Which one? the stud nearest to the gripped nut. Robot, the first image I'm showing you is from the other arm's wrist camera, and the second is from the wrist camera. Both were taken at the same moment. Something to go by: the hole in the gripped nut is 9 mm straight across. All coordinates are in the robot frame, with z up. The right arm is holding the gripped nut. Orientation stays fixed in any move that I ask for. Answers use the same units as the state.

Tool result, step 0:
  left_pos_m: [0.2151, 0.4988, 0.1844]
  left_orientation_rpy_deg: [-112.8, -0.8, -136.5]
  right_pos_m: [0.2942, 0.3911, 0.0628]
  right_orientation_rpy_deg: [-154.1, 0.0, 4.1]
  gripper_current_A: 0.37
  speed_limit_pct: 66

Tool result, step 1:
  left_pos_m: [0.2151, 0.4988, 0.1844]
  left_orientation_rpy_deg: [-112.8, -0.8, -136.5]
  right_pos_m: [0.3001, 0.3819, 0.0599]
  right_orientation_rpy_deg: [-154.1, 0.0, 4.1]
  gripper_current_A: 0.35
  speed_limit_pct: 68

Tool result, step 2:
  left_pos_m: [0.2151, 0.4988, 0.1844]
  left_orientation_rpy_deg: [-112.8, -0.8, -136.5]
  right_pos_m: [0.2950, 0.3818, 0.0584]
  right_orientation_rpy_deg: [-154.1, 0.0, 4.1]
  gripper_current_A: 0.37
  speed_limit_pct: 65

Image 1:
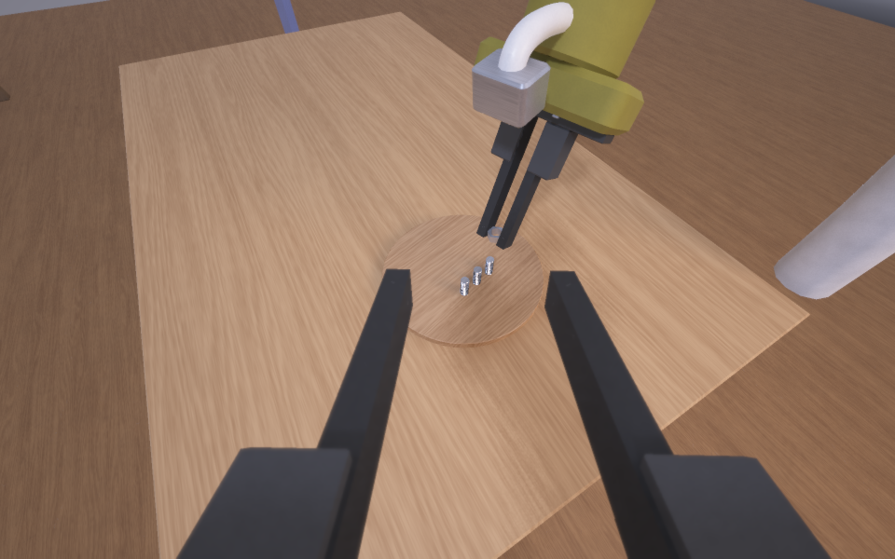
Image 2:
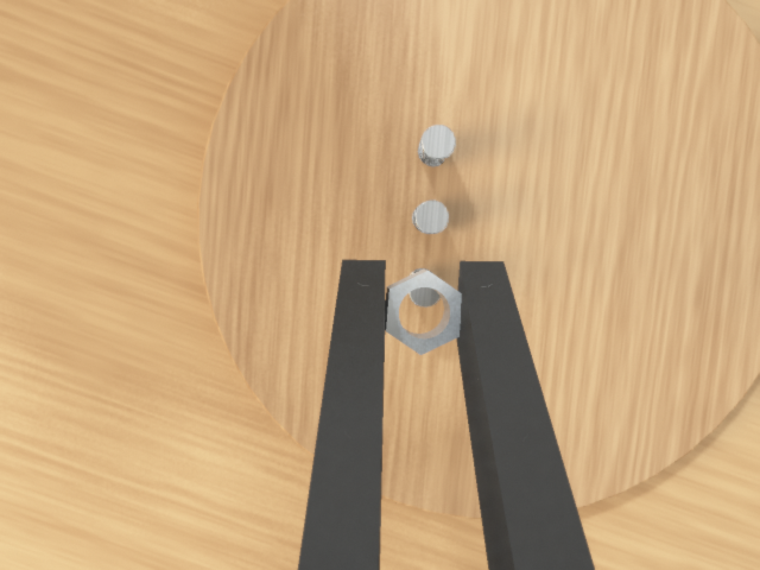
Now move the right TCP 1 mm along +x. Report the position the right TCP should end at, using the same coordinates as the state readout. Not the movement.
[0.2960, 0.3818, 0.0584]

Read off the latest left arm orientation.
[-112.8, -0.8, -136.5]

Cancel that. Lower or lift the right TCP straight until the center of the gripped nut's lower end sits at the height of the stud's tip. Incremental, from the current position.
[0.0000, 0.0000, -0.0306]
